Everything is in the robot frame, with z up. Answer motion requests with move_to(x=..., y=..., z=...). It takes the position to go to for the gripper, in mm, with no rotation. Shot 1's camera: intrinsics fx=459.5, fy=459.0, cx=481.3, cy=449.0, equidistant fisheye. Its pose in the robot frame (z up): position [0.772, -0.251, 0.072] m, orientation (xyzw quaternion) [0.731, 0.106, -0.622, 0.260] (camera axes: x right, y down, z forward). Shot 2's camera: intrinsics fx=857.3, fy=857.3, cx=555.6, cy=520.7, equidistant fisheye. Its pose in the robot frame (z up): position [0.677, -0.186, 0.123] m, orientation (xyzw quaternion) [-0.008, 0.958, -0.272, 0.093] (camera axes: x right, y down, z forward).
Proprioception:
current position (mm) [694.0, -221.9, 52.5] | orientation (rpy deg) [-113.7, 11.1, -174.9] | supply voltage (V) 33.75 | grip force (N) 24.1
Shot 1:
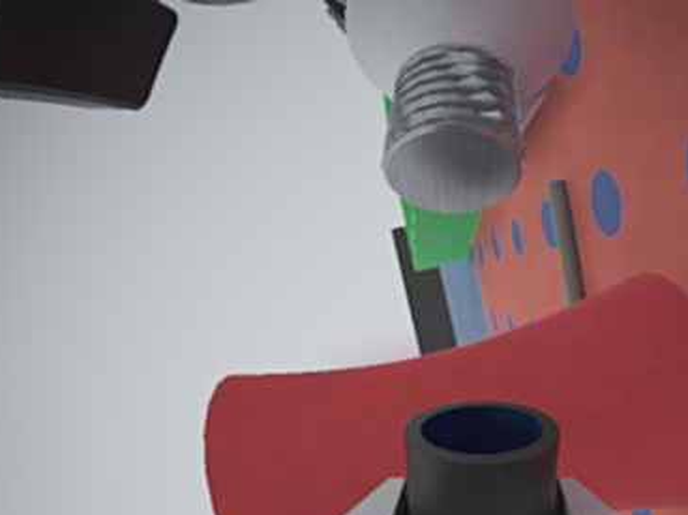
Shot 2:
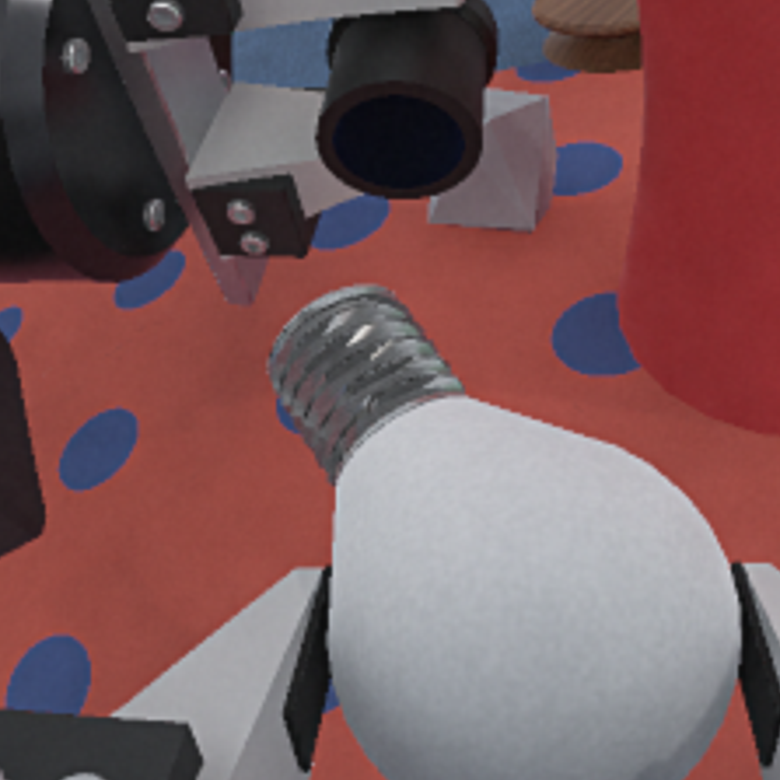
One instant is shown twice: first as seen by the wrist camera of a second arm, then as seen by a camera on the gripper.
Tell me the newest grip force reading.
24.1 N

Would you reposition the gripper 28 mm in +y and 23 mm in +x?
move_to(x=717.0, y=-193.9, z=52.5)

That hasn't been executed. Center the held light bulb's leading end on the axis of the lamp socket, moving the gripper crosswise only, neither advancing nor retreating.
move_to(x=691.1, y=-222.8, z=48.5)
